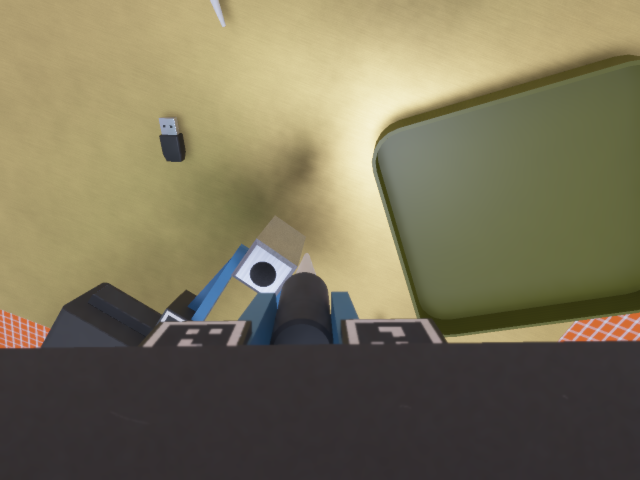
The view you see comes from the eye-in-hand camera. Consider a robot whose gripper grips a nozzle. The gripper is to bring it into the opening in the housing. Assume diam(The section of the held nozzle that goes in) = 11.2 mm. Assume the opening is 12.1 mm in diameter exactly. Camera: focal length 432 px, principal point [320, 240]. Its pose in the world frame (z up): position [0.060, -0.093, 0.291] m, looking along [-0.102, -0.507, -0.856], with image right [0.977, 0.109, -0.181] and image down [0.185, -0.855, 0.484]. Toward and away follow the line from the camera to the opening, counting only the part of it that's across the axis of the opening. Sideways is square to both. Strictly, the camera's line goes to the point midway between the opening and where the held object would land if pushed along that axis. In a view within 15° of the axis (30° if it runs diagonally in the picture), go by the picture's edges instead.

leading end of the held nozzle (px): [306, 255]
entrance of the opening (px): [263, 274]
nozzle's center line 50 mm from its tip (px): [304, 292]
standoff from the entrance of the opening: 1 mm
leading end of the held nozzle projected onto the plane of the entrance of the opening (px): [306, 255]
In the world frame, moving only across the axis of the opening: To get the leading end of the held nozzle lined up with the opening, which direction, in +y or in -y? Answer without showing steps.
-y
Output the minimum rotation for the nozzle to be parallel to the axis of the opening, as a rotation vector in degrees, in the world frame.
[0, -2, 1]
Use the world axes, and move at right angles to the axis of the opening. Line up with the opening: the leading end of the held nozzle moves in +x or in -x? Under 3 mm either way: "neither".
-x
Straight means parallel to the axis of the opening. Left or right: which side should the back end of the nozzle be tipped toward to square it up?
Left
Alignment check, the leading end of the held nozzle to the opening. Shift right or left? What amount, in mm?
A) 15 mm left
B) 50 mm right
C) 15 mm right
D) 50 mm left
A
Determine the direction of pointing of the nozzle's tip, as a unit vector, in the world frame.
[-0.16, -0.32, -0.94]
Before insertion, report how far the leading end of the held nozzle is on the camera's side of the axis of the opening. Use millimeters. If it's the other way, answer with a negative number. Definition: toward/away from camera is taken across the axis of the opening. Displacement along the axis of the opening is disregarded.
+16
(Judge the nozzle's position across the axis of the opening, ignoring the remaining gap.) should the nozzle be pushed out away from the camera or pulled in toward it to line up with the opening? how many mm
pushed out away from the camera, 16 mm
